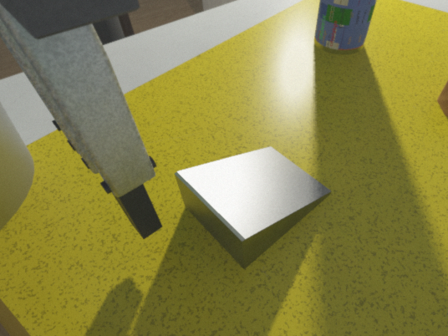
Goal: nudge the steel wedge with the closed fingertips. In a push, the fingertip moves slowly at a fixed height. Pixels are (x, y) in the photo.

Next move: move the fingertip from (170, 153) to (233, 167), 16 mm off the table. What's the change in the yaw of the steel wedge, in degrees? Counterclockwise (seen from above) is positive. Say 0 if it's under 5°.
-11
